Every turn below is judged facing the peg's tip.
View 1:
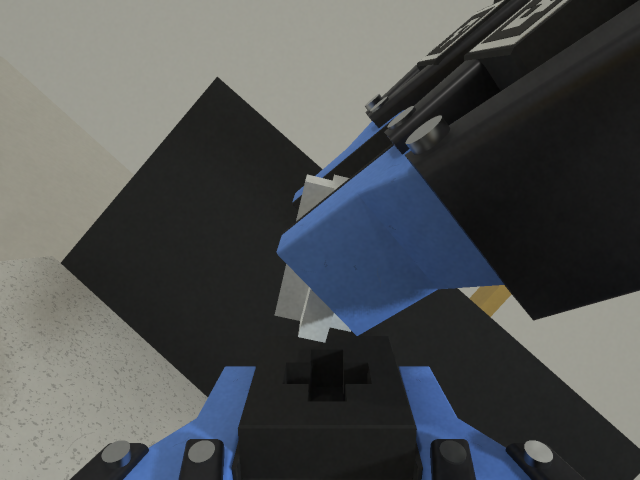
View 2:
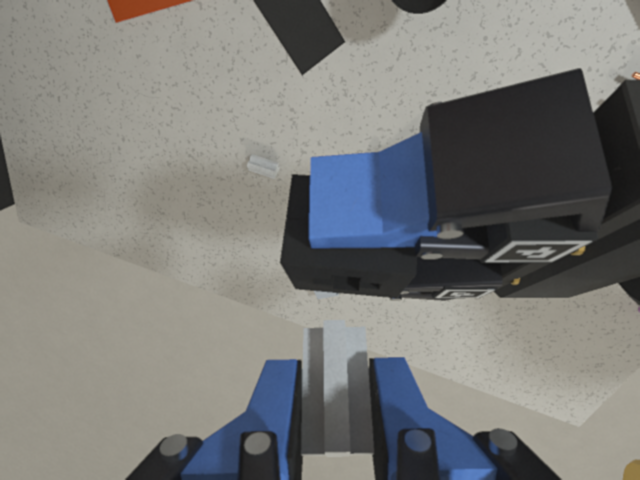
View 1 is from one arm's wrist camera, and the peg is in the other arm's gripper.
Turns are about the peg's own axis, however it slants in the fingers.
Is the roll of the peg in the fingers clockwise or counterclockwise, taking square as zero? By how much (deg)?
0 degrees
